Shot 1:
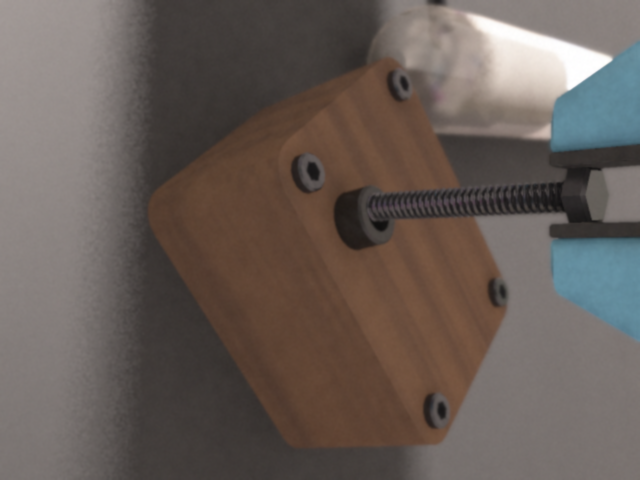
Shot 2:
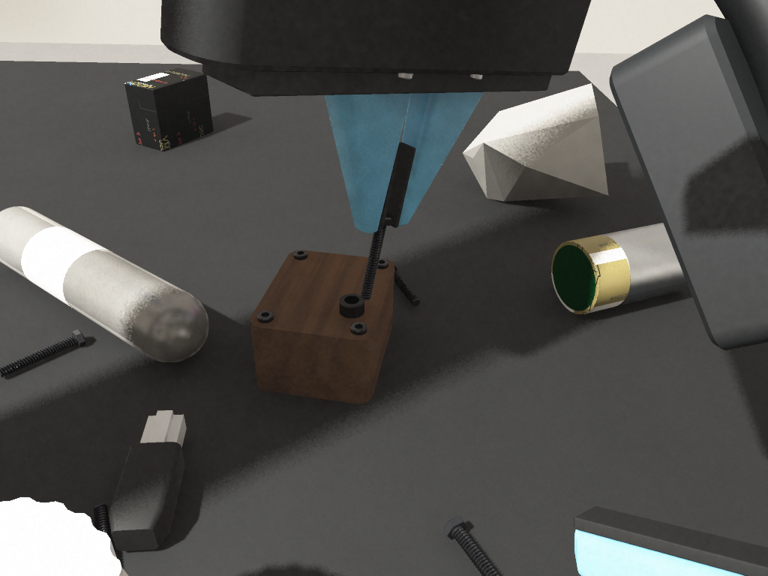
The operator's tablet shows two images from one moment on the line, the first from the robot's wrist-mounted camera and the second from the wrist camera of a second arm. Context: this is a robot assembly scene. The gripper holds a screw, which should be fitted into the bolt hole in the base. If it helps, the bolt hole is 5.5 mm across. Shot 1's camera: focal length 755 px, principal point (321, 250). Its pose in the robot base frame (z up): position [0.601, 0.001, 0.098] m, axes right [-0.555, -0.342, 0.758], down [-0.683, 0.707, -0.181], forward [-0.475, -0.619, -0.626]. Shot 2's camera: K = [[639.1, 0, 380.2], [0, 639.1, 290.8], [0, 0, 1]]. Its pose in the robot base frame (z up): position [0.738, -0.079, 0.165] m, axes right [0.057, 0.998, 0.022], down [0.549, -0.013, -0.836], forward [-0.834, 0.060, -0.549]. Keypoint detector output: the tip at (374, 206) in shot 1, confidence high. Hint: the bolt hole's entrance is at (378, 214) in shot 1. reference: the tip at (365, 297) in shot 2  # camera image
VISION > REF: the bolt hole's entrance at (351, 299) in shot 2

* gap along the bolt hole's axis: 4 mm
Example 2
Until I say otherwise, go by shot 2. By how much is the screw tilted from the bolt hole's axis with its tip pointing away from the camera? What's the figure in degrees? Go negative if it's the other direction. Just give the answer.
-5
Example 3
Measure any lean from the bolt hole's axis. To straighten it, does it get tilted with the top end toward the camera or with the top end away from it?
Top toward
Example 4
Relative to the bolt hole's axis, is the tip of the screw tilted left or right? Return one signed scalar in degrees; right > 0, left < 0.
-10
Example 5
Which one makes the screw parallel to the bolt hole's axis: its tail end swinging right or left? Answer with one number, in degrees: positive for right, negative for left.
-10
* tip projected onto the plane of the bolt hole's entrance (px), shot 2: (365, 307)
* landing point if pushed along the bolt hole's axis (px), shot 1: (351, 212)
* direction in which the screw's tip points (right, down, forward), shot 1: [-0.73, 0.00, 0.69]
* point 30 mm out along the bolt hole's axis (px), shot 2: (351, 226)
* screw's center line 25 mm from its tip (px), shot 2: (379, 233)
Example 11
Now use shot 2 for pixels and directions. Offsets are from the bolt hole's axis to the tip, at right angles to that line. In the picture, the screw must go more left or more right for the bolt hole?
More left
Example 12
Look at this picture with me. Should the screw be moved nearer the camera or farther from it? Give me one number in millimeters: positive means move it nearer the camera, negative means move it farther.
-5 mm
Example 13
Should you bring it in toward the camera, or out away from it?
Out away from it
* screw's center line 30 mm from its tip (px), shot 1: (579, 196)
